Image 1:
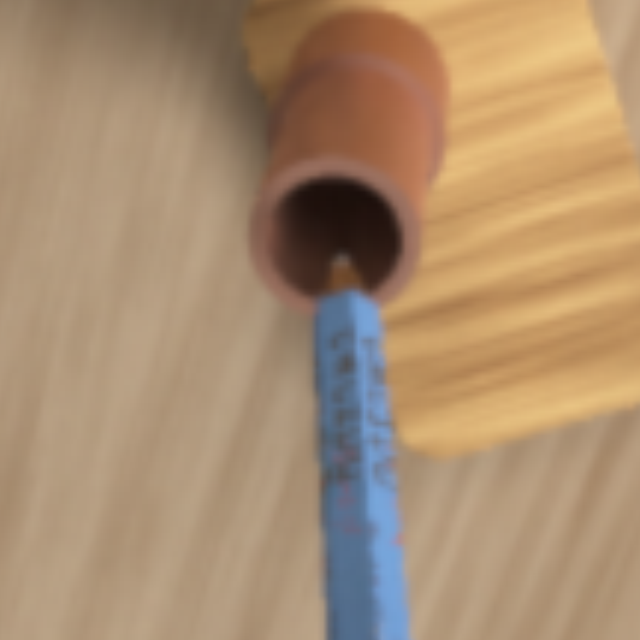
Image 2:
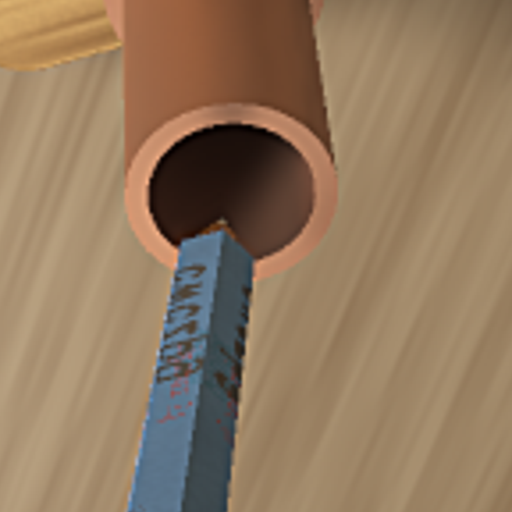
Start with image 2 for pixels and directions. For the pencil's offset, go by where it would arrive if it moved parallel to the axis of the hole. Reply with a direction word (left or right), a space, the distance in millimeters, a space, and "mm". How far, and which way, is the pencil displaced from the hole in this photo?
left 1 mm
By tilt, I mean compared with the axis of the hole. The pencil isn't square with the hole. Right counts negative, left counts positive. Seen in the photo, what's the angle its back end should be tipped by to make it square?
-5°
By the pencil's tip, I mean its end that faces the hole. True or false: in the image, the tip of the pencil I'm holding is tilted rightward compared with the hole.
True
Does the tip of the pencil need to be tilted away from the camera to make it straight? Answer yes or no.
no
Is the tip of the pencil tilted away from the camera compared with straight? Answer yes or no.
yes
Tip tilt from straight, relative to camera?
15° away from the camera.
